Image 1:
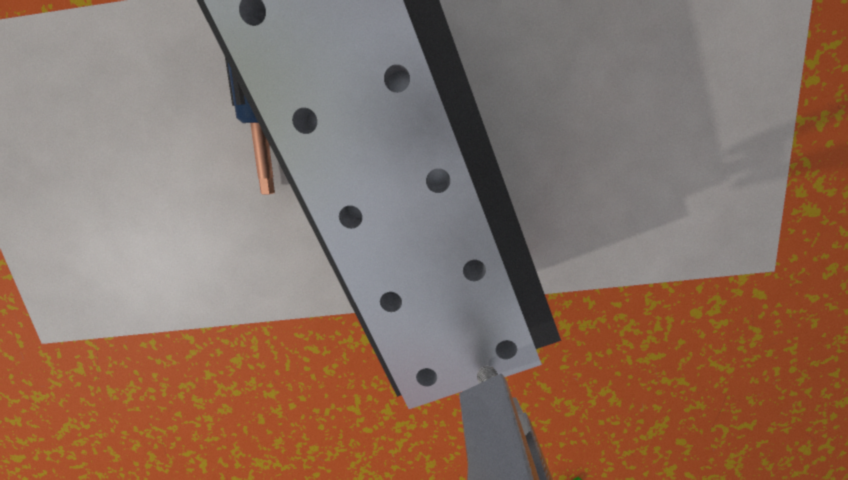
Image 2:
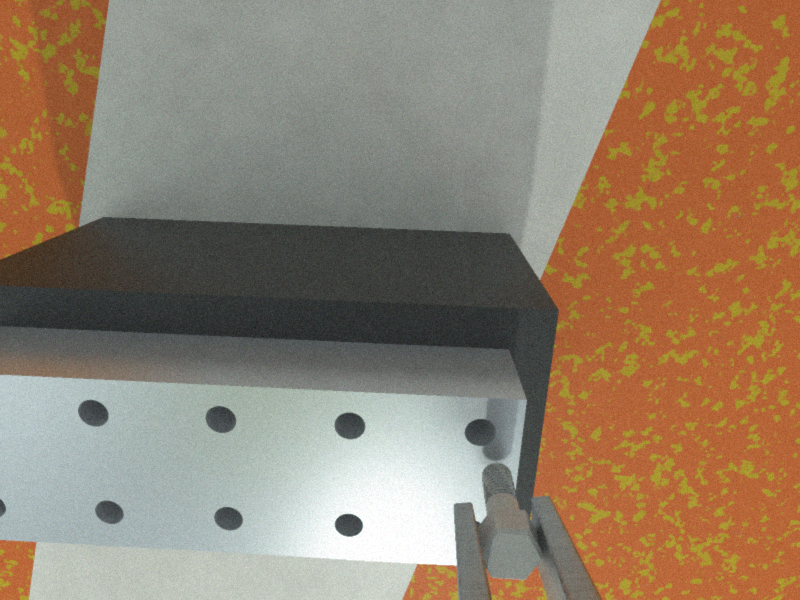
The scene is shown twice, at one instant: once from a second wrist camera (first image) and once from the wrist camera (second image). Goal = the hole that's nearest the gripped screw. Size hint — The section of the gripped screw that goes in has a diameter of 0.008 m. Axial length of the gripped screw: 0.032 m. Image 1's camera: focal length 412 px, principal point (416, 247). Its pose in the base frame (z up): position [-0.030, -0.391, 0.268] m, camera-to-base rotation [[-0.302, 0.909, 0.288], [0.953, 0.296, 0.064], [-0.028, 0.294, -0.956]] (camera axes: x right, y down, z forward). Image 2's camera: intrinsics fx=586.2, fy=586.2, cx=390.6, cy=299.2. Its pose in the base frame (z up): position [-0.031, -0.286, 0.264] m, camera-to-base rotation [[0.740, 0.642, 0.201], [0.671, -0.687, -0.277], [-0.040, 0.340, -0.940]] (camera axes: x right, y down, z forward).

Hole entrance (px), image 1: (506, 349)
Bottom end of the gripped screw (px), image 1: (486, 374)
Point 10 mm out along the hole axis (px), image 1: (511, 364)
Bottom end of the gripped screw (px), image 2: (496, 475)
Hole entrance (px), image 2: (480, 432)
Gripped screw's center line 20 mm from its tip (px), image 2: (504, 522)
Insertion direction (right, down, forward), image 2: [0.04, -0.34, 0.94]
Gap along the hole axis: 0.41 cm
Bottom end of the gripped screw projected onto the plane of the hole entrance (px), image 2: (494, 465)
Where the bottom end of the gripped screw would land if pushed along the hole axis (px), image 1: (485, 368)
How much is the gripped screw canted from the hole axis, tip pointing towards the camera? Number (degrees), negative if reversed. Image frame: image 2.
-5
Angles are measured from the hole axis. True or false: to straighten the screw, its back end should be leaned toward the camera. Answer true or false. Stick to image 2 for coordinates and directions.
false
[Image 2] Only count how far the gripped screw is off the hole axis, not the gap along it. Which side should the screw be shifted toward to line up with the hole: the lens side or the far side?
the lens side
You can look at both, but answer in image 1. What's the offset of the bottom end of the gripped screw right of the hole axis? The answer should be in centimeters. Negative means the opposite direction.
-0.96
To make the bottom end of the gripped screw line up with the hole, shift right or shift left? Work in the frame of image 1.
Right
